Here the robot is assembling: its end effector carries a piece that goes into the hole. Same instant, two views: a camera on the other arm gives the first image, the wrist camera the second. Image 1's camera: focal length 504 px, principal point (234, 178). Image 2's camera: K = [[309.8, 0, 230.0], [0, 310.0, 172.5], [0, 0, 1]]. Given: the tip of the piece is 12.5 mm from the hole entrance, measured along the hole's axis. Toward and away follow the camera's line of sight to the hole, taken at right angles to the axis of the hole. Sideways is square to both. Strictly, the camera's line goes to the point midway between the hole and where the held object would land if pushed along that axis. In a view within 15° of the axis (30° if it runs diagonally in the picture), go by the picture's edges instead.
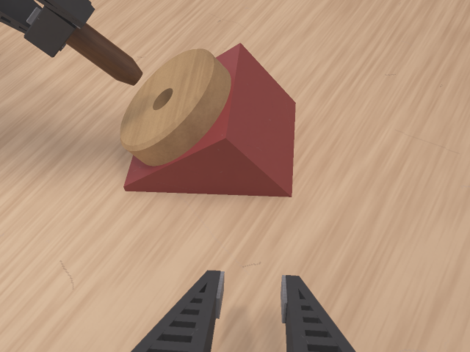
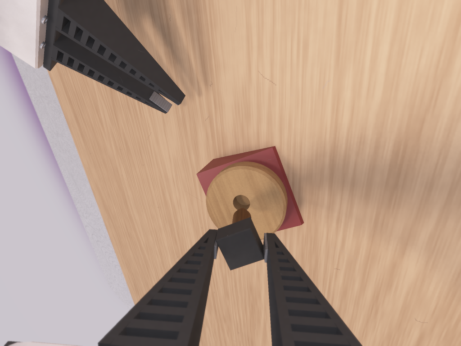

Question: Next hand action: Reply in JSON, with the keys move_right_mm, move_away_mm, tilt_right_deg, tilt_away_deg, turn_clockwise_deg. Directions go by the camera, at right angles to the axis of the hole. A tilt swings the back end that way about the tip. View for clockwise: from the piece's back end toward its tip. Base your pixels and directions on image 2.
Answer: {"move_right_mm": -3.5, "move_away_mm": 0.4, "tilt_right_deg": -9, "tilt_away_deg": 4, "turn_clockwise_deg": 0}
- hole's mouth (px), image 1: (162, 99)
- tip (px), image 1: (138, 79)
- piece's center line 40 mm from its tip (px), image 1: (52, 15)
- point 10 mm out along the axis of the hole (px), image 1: (145, 83)
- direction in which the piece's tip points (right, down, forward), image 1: [0.73, 0.52, 0.43]
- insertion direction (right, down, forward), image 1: [0.62, 0.53, 0.57]
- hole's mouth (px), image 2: (241, 203)
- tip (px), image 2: (242, 212)
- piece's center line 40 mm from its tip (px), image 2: (240, 246)
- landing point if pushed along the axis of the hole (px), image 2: (246, 205)
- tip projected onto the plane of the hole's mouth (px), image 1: (159, 98)

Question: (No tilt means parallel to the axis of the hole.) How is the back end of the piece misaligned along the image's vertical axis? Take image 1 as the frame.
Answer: Tilted down
